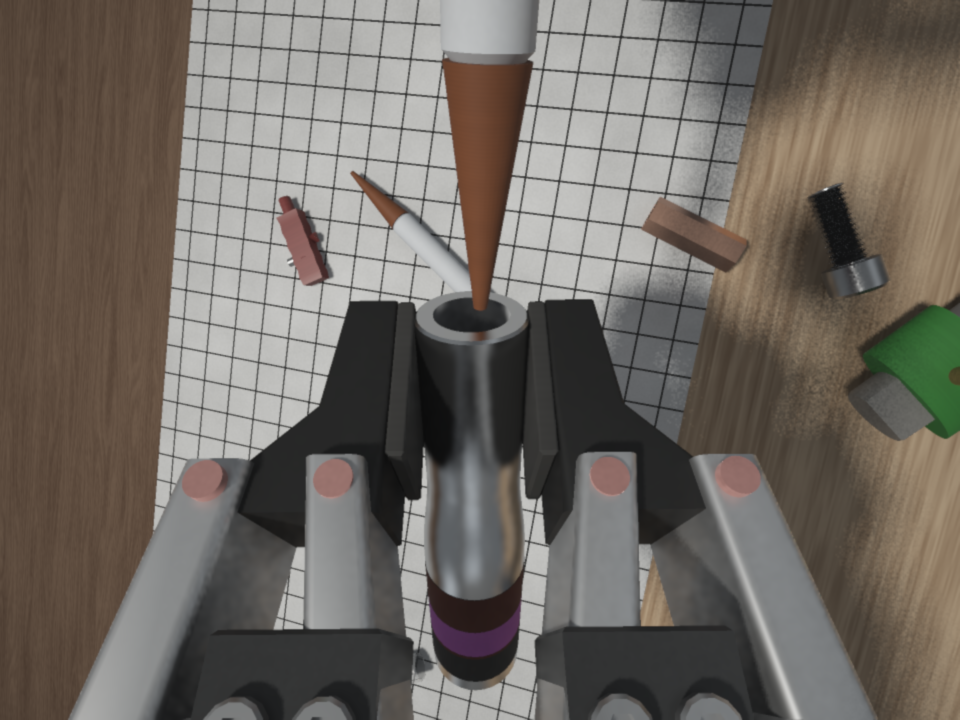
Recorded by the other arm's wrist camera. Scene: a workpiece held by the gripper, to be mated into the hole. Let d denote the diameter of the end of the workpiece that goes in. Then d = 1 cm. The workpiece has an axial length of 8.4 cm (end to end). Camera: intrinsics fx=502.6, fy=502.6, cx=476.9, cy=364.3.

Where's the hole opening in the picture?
(471, 313)
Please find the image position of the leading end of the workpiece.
(480, 306)
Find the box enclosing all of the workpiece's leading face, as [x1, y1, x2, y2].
[473, 303, 487, 310]
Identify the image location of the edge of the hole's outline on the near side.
(471, 332)
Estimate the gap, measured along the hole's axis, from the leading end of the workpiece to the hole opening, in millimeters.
1
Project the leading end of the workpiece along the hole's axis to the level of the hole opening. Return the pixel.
(480, 315)
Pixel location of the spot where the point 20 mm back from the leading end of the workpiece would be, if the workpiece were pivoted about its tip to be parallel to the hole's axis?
(480, 160)
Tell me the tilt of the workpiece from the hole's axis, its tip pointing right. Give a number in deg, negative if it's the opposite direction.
-2
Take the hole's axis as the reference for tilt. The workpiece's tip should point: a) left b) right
b
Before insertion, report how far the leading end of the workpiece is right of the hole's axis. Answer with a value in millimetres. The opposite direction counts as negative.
1
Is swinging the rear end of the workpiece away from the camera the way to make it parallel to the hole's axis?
yes
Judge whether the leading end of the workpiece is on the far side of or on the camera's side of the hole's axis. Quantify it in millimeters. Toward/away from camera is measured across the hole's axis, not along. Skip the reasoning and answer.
1 mm to the camera's side
